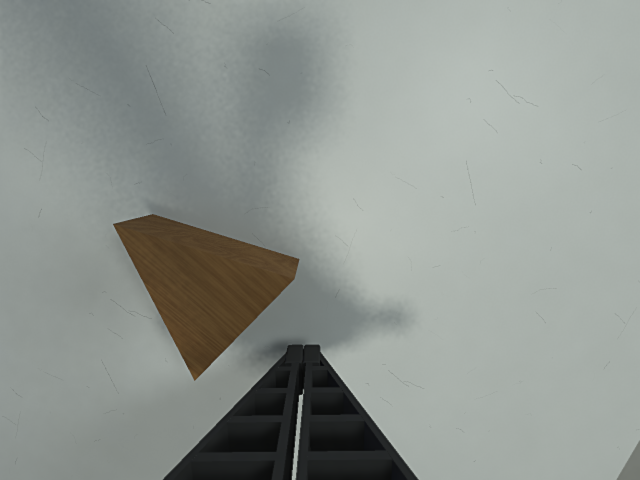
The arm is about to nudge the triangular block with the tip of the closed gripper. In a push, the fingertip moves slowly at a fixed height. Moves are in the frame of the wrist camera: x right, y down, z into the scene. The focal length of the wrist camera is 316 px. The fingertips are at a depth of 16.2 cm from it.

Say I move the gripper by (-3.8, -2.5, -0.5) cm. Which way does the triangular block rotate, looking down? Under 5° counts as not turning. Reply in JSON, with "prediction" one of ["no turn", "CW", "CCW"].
{"prediction": "CW"}

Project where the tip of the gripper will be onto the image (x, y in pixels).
(227, 312)
